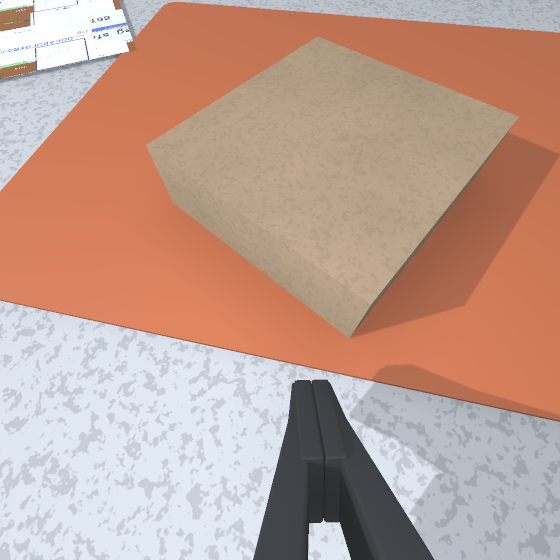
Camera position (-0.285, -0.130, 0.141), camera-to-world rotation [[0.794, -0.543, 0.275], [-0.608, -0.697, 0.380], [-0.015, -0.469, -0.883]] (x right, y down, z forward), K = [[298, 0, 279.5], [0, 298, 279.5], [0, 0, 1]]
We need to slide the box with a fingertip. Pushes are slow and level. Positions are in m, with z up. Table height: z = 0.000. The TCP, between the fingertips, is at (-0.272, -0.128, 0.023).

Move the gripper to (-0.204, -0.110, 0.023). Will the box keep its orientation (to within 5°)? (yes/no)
no

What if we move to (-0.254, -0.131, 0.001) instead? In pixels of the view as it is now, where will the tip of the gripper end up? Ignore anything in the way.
(342, 392)

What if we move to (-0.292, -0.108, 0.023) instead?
(235, 397)

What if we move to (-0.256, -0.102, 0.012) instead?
(298, 336)

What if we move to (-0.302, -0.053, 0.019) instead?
(149, 307)

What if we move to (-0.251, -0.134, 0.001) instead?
(352, 394)
